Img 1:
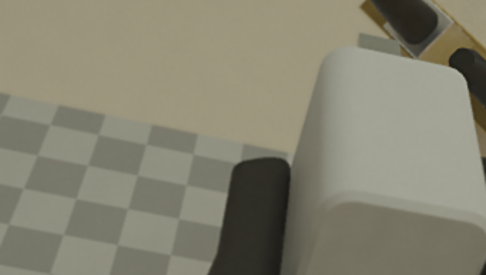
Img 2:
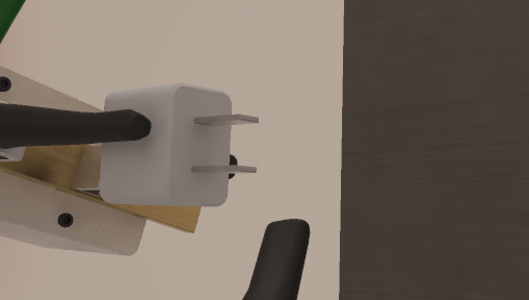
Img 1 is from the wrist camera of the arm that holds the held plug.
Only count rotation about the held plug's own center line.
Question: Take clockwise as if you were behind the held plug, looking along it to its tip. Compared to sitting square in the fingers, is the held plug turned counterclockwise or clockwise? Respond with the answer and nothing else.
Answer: Clockwise

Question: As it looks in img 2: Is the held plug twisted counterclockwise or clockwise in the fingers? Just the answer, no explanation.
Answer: Counterclockwise

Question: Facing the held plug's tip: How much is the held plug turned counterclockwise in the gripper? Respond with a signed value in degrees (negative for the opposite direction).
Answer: 15

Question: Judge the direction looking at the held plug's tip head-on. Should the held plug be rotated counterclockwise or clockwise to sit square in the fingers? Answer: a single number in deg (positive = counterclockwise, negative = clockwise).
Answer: -15

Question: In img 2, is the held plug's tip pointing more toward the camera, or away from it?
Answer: Toward
